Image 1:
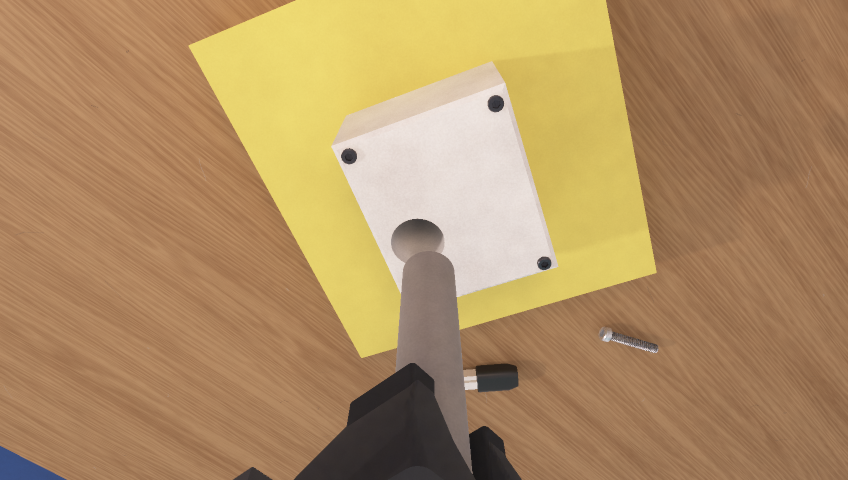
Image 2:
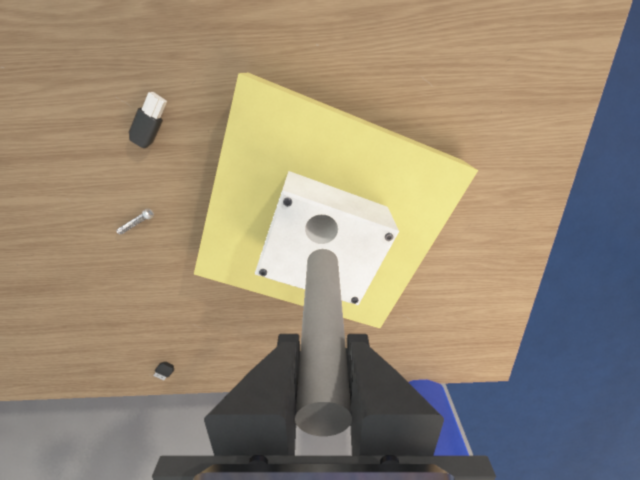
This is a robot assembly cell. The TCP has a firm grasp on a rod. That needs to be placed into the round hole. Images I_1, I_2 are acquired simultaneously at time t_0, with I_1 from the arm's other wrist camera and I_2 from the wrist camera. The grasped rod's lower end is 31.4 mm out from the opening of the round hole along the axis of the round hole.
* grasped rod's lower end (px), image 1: (428,273)
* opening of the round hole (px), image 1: (417,242)
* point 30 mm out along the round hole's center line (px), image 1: (416,282)
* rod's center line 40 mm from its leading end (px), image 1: (429,345)
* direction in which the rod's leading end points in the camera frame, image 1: [0.00, -0.48, 0.88]
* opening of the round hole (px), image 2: (321,229)
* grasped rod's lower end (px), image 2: (322,262)
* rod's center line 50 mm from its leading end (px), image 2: (322,320)
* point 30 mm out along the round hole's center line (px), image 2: (321,252)
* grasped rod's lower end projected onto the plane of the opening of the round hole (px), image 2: (322,237)
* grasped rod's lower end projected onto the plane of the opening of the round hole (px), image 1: (428,233)
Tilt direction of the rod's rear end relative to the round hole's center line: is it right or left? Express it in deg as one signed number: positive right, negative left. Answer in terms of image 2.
0.0
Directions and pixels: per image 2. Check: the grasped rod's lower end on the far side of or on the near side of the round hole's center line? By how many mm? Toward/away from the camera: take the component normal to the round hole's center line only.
far side, 6.4 mm
